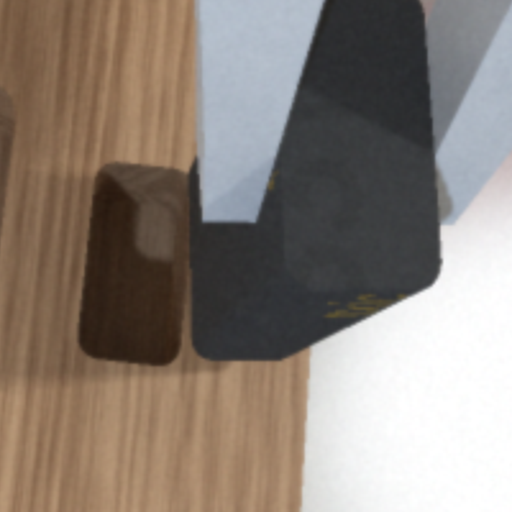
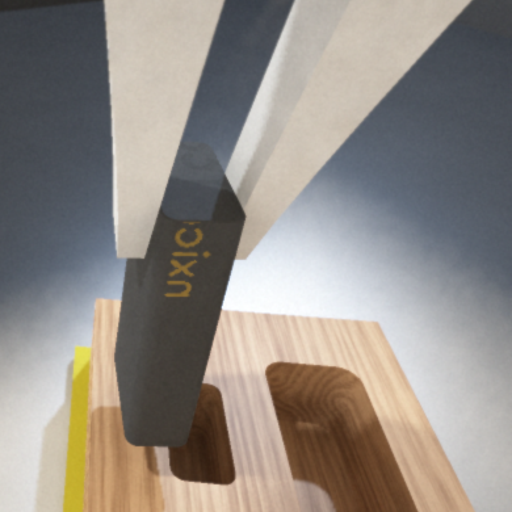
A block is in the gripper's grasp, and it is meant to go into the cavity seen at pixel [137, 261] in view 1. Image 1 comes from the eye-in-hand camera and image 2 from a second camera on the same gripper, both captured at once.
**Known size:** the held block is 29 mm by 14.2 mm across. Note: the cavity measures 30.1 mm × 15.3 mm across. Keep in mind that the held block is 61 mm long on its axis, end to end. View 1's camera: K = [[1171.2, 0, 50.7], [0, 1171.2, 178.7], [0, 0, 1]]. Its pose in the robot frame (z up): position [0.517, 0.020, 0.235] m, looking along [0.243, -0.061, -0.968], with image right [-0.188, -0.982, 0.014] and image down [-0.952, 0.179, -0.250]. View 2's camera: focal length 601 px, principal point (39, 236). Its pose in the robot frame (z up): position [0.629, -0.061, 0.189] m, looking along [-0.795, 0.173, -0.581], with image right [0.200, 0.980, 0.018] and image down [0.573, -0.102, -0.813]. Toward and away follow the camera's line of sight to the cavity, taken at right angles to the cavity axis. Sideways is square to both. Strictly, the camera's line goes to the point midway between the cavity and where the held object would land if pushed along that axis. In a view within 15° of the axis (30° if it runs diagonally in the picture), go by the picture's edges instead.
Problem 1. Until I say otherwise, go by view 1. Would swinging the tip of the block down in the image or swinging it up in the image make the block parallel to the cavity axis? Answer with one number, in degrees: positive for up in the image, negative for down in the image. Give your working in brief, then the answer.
Tip at (240, 256)
50 mm back along its center line: (326, 162)
If it were straight, that would be at (326, 162)
The difference has a component of 0.0 px down in the image
At about 9.8 px/mm, that's 0.0 / 9.8 = 0.0 mm
Its back end leans asin(0.0 / 50) = 0° that way
Answer: 0
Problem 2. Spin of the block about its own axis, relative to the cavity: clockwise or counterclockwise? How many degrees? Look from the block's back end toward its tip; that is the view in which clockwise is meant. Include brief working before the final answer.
Across its tip, its midline runs from (189, 256) to (291, 257)
Matched to the cavity, that would run from (189, 251) to (291, 262)
So it's rolled about 6° counterclockwise
Answer: Counterclockwise, 6°
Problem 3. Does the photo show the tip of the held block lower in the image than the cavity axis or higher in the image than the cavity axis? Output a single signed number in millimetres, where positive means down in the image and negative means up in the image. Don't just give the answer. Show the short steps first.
Tip at (240, 256), cavity at (137, 261)
Gap along the axis ≈ 11.0 mm
Pushed straight in, it lands at (227, 270)
Its miss has a component of 8.6 px down in the image
Scale that way ≈ 6.62 px/mm
Offset = 8.6 / 6.62 = 1.3 mm
Answer: +1.3
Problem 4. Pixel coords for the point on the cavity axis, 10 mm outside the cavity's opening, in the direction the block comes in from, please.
(143, 248)
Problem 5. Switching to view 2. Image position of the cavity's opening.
(197, 428)
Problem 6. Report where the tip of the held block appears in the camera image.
(148, 395)
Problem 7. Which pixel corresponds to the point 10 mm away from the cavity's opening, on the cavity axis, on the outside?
(204, 402)
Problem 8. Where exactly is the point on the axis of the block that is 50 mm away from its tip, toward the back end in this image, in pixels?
(180, 224)
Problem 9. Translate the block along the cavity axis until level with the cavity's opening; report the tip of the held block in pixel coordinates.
(142, 424)
